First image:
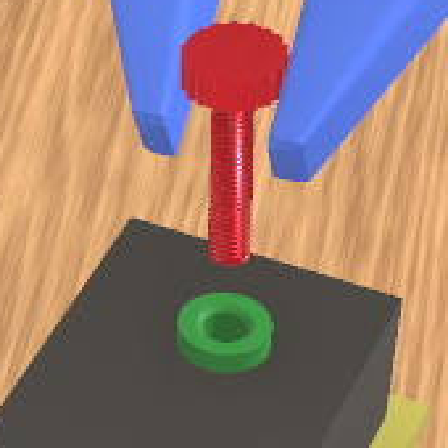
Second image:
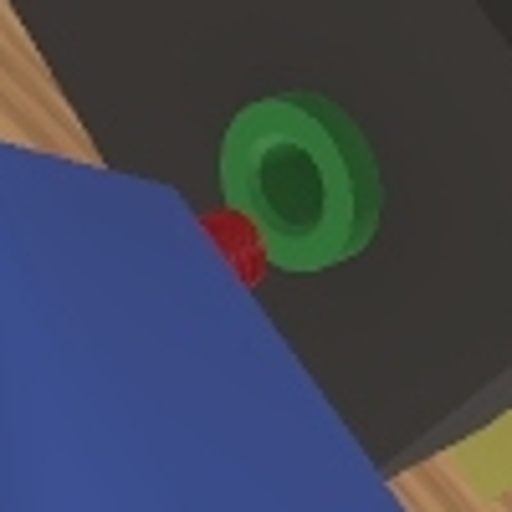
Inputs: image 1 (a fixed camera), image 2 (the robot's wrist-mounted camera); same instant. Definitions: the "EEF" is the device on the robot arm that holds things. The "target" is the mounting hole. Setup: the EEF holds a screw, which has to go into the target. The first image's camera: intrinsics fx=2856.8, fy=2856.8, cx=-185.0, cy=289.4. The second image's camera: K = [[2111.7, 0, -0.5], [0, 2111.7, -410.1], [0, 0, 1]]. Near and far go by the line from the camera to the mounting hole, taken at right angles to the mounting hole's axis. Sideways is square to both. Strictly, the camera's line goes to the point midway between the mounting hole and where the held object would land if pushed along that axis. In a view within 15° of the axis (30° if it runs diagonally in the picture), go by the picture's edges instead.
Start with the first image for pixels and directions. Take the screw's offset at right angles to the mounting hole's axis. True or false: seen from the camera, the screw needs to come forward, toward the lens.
True
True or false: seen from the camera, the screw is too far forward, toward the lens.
False
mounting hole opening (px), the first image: x=225, y=323
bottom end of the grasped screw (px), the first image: x=229, y=253
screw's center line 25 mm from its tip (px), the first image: x=233, y=78
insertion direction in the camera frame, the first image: [0.03, 0.76, 0.65]
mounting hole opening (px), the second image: x=284, y=186
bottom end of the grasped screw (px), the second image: x=236, y=247
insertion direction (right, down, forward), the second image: [0.74, -0.05, 0.67]
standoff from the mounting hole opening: 8 mm
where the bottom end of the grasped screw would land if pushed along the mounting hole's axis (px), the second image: x=319, y=215
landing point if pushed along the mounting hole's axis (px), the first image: x=224, y=305
